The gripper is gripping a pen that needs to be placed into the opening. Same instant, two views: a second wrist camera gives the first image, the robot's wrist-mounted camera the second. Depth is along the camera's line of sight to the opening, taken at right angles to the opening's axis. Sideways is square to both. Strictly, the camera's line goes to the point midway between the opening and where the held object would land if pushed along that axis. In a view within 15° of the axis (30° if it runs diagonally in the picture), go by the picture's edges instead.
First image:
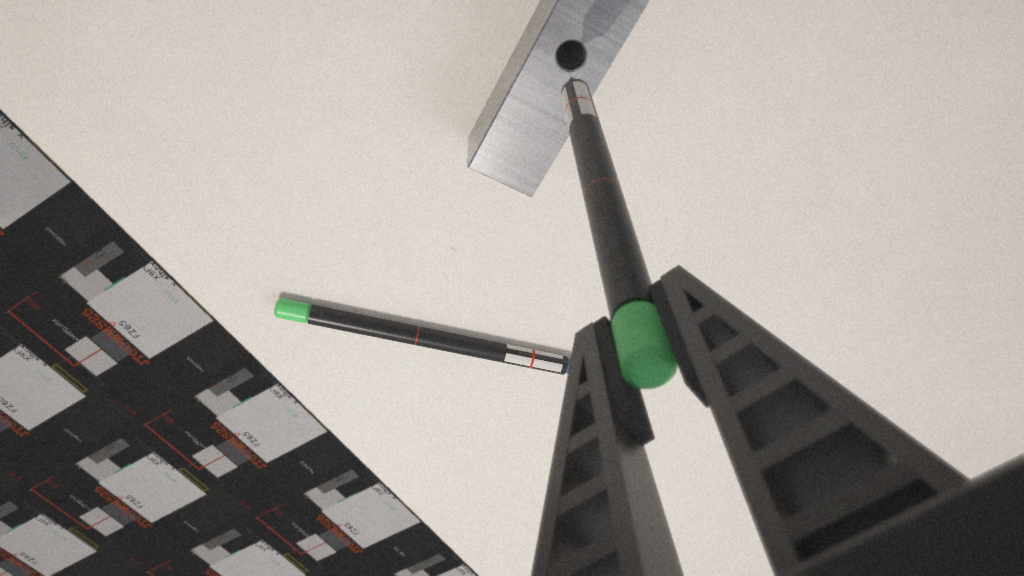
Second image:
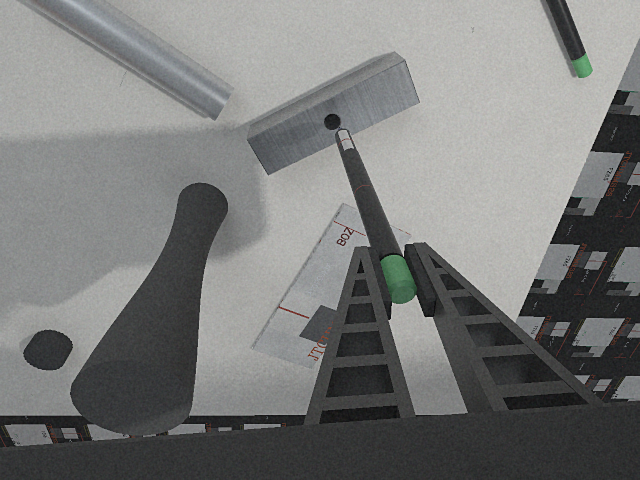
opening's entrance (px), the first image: (571, 56)
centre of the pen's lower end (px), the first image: (571, 78)
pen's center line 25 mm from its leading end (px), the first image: (580, 110)
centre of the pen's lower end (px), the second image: (339, 127)
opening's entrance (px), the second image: (332, 122)
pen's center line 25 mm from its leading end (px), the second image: (346, 146)
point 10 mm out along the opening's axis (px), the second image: (334, 128)
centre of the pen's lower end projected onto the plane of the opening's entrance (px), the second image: (337, 119)
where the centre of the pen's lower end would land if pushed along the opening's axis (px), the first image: (566, 64)
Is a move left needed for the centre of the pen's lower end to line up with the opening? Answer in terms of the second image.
yes
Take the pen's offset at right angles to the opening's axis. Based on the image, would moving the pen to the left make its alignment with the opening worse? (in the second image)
No
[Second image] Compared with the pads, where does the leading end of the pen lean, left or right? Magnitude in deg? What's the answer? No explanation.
2° left
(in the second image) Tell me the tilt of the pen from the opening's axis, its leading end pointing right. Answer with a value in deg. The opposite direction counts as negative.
-1
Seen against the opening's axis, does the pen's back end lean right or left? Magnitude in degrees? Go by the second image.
1° right
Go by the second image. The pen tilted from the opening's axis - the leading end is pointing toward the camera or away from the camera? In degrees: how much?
1° toward
